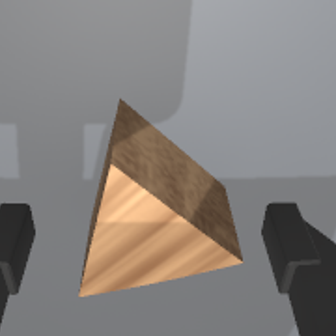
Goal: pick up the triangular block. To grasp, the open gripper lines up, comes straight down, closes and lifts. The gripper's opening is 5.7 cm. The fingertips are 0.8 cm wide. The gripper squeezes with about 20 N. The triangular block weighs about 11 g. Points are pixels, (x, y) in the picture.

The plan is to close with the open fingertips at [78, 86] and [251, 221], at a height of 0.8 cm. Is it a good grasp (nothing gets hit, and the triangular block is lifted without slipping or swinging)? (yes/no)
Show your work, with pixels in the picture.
Way in: clear.
The fingers overlap it by 2.0 cm from their tips.
Width at the pads: 3.7 cm
Once gripped, the pads press on it head-on.
Weight: about 11 g
Center of mass: [145, 206], 1.1 cm horizontally from the middle of where it's gripped
The pads can hold that.
Answer: yes
